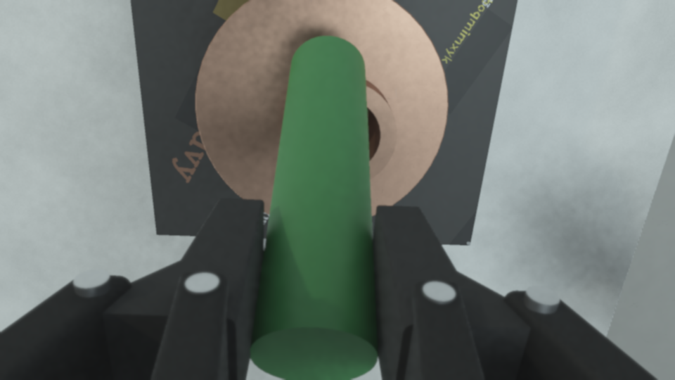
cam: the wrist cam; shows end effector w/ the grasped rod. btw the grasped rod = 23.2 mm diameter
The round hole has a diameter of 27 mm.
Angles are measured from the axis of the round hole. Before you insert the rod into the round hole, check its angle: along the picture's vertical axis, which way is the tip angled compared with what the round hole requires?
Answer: Up
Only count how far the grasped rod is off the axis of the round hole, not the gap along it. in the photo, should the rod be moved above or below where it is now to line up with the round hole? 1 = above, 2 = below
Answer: 2
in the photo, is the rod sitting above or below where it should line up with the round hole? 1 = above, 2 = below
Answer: 1
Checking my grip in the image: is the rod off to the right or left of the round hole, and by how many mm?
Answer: Left, 4.7 mm
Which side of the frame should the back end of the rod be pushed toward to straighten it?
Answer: Right
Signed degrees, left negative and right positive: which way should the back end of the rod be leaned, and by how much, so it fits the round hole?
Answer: +2°
